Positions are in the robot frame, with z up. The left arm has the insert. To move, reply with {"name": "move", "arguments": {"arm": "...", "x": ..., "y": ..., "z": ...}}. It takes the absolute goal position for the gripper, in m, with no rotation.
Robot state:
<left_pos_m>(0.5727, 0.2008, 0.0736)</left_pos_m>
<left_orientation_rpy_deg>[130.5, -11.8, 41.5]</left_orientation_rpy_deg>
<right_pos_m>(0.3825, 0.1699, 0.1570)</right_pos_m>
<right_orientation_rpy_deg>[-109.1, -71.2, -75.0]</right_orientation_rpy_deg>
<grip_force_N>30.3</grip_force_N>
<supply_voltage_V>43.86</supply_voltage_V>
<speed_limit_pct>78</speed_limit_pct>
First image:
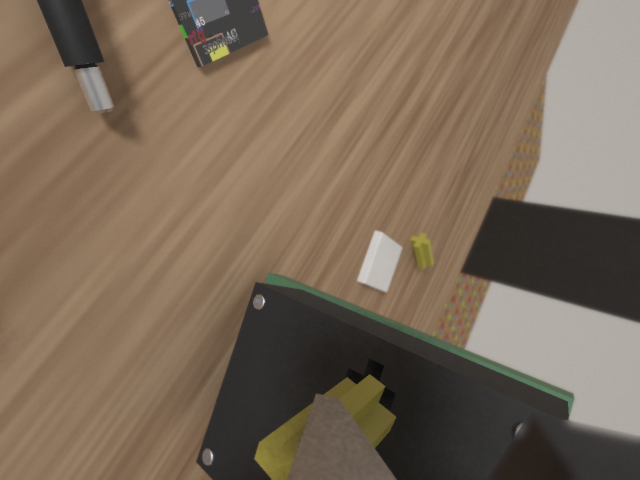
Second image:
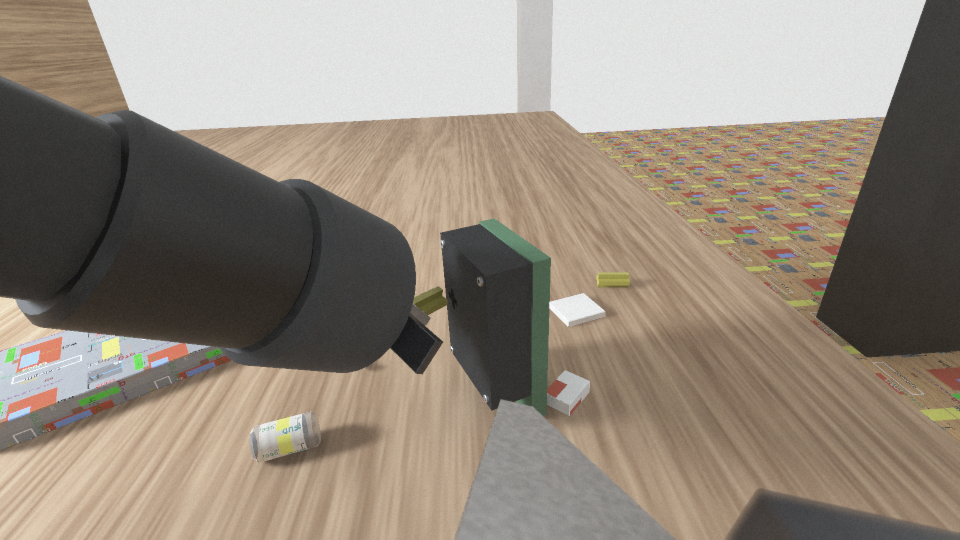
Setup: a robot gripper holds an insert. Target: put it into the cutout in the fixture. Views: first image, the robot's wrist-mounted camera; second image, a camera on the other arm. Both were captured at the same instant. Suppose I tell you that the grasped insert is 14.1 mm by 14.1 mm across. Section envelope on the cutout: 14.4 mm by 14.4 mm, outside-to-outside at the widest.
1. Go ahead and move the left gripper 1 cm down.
{"name": "move", "arguments": {"arm": "left", "x": 0.5727, "y": 0.2008, "z": 0.0636}}
